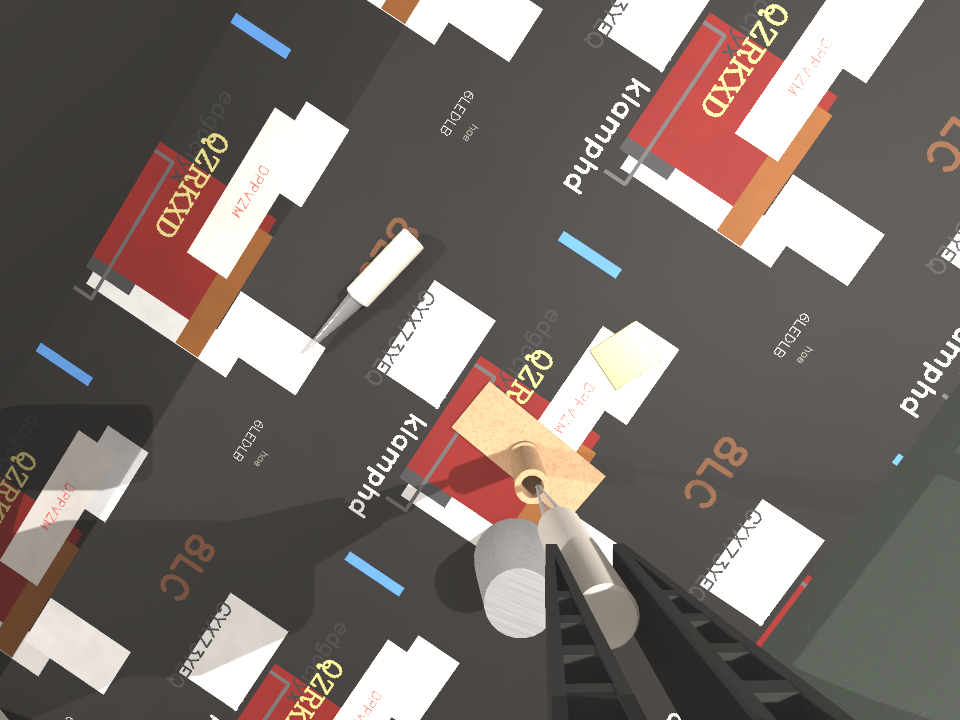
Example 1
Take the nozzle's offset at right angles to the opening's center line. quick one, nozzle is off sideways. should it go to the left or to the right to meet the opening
to the left
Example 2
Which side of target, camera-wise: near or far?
Near.
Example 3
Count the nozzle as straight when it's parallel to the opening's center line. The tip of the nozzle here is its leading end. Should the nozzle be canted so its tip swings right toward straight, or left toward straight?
Right
